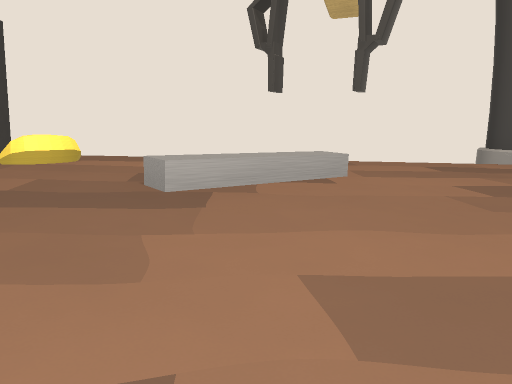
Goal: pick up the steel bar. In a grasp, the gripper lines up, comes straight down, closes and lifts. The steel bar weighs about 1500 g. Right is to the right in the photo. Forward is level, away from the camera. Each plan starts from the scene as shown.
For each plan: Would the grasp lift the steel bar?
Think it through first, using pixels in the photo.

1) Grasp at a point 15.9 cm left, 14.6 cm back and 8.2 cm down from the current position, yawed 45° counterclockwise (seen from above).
Open fingertips: (74, 177) and (193, 177)
Their height above the table: 0.6 cm
Way in: a finger hits the steel bar at (192, 155).
Answer: No.

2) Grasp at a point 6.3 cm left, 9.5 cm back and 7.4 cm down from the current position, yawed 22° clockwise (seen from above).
Open fingertips: (228, 160) and (291, 170)
Their height above the table: 1.4 cm
Way in: clear.
The fingers overlap it by 0.9 cm from their tips.
Width at the pads: 3.8 cm
Once gripped, the pads press on it head-on.
Weight: about 1500 g
Center of mass: (259, 167), 0.3 cm horizontally from the middle of where it's gripped
The pads can hold that.
Answer: Yes.

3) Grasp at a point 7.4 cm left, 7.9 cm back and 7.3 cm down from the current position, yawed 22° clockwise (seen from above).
Open fingertips: (218, 157) and (276, 167)
Their height above the table: 1.5 cm
Way in: clear.
The fingers overlap it by 0.9 cm from their tips.
Width at the pads: 3.8 cm
Once gripped, the pads press on it head-on.
Weight: about 1500 g
Center of mass: (259, 167), 0.2 cm horizontally from the middle of where it's gripped
The pads can hold that.
Answer: Yes.
